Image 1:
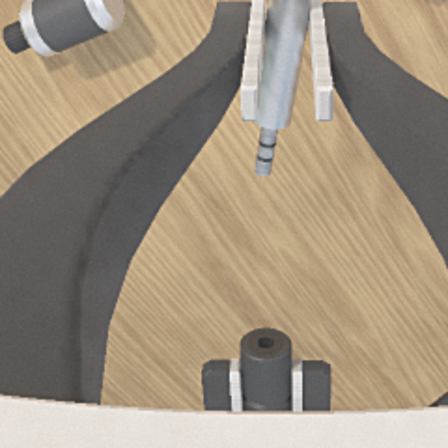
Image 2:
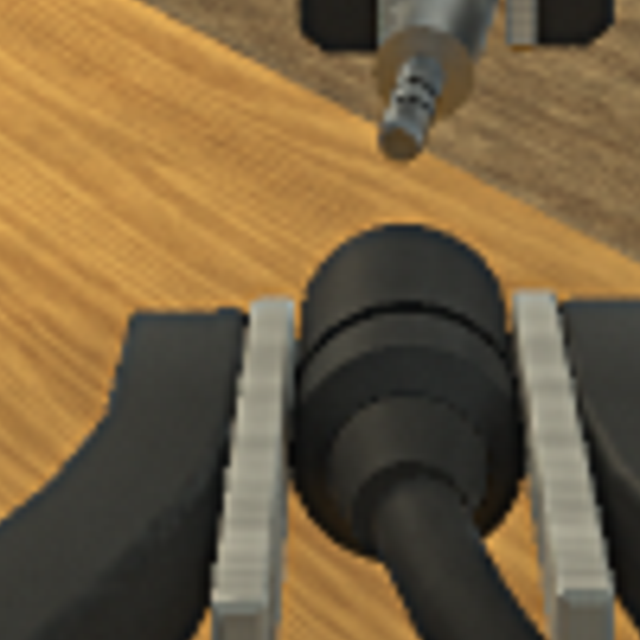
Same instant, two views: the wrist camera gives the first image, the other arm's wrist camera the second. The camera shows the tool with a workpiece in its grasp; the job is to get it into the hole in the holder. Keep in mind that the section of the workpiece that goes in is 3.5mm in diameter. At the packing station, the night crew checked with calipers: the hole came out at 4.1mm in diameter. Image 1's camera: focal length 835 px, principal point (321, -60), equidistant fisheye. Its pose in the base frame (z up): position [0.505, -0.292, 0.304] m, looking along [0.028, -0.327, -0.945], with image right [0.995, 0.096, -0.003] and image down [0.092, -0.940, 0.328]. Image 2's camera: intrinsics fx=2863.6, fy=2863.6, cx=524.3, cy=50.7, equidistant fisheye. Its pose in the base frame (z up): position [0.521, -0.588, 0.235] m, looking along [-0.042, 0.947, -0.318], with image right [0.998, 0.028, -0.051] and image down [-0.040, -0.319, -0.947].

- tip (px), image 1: (262, 173)
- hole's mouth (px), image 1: (265, 343)
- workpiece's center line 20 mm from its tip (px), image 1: (275, 92)
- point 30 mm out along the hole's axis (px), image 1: (263, 238)
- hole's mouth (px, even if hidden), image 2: (403, 321)
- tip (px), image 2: (399, 144)
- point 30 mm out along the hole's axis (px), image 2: (399, 183)
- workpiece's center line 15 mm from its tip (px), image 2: (425, 69)
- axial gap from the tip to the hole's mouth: 45 mm
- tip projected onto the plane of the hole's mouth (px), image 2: (405, 341)
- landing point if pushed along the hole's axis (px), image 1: (266, 339)

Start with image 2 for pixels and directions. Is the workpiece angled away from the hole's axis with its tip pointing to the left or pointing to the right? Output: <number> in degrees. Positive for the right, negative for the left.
-8

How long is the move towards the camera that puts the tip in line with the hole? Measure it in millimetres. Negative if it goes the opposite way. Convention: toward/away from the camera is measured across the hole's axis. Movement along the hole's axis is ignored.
1

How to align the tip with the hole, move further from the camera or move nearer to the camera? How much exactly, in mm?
1 mm nearer

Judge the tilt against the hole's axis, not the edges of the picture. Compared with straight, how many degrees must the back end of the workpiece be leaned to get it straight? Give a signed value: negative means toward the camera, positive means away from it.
+8°

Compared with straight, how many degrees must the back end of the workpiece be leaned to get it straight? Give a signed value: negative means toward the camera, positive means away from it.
+8°

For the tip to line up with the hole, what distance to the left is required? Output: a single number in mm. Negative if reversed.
0
